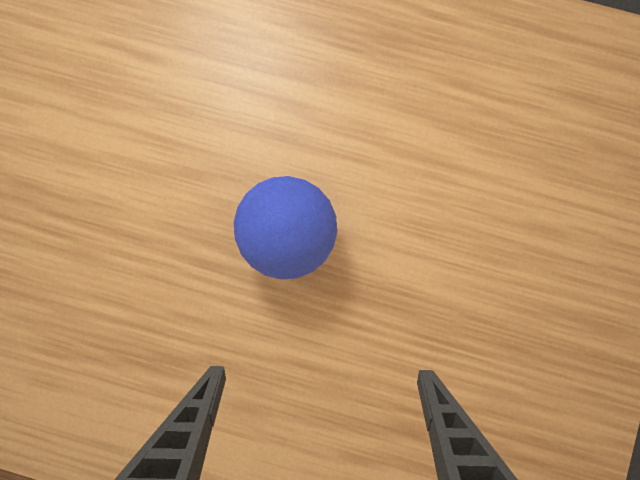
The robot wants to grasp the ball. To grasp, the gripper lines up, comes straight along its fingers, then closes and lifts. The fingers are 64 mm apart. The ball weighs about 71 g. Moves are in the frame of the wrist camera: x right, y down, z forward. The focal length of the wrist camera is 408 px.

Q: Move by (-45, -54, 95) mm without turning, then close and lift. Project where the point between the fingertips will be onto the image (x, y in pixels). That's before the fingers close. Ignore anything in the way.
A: (241, 224)

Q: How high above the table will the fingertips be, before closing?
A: 43 mm

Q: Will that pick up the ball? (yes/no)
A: no

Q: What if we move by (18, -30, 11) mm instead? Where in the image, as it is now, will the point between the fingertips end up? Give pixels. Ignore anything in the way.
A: (370, 279)

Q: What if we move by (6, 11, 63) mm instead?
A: (332, 354)

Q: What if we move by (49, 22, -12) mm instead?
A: (482, 460)

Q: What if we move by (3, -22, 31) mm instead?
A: (328, 294)
